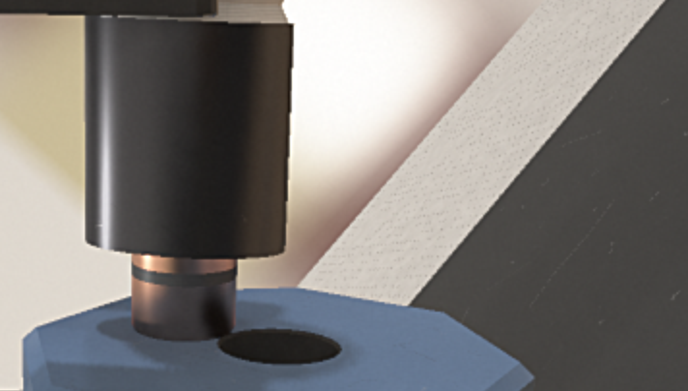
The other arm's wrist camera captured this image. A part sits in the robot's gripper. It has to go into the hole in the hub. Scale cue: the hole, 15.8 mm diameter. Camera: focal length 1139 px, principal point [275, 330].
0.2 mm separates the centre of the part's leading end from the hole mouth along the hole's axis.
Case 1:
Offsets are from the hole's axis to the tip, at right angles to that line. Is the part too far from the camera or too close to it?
Too far from the camera, by 6.9 mm.
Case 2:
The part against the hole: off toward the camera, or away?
away
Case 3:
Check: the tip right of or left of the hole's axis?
Left
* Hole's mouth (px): [279, 345]
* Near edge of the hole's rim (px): [281, 363]
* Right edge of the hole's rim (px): [338, 347]
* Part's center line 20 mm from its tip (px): [186, 184]
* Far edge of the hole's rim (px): [277, 329]
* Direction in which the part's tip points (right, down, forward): [-0.04, 0.96, 0.27]
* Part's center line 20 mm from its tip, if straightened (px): [186, 184]
